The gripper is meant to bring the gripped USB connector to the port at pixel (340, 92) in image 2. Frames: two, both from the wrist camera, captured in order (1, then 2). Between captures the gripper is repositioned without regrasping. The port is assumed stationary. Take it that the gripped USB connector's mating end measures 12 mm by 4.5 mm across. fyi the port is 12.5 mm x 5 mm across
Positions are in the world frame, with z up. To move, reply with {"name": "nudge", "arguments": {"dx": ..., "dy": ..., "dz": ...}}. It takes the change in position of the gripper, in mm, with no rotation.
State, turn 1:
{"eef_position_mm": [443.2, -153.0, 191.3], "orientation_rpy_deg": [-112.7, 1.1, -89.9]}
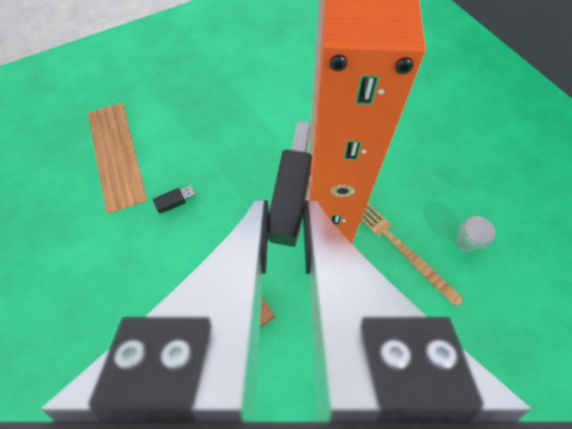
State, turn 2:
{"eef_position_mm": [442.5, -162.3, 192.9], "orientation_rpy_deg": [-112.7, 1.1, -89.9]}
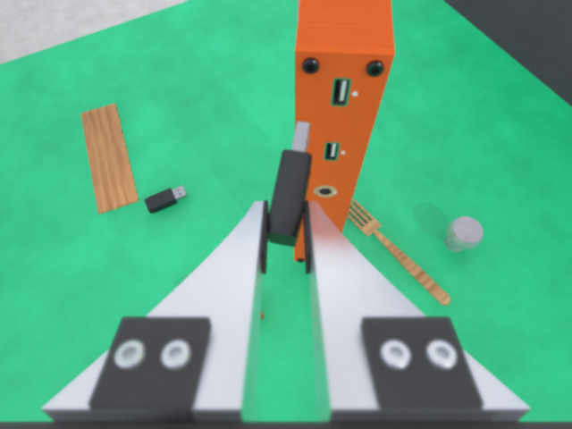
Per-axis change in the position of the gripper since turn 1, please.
[-0.7, -9.3, 1.6]
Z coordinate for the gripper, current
192.9
